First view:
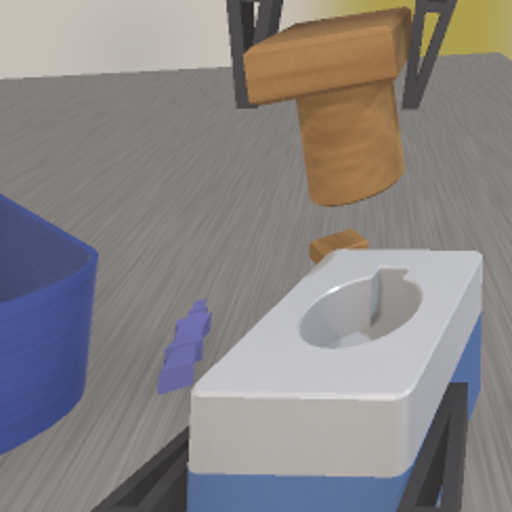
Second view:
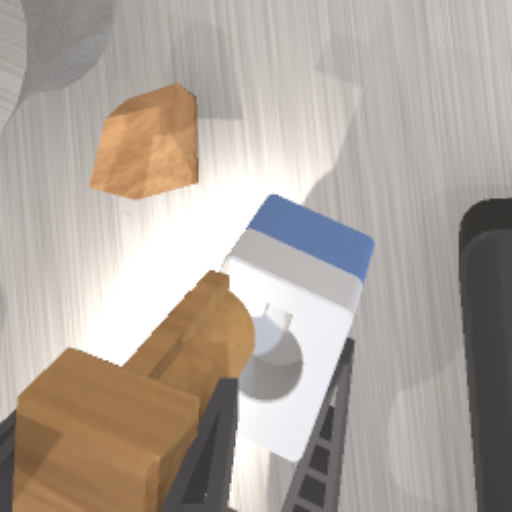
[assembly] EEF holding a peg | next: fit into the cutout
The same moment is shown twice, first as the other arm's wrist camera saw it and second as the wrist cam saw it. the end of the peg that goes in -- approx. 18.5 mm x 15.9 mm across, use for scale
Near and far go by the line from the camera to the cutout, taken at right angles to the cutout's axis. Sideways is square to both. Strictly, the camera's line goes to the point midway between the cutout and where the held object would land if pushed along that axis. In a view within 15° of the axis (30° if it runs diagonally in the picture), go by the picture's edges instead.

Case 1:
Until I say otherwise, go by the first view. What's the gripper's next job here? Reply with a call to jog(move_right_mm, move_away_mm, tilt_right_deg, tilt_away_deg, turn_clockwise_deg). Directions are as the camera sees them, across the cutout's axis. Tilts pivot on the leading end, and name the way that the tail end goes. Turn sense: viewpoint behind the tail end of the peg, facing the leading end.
jog(1.1, -16.9, 8, 1, 15)
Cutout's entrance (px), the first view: [362, 307]
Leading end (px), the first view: [359, 184]
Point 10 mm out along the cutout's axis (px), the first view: [364, 242]
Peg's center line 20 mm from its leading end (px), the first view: [344, 78]
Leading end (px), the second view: [217, 325]
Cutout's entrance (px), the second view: [261, 359]
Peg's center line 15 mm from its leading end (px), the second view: [159, 403]
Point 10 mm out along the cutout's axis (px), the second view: [240, 405]
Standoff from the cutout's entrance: 12.8 mm
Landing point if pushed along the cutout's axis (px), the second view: [247, 276]
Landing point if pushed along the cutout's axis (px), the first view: [357, 255]
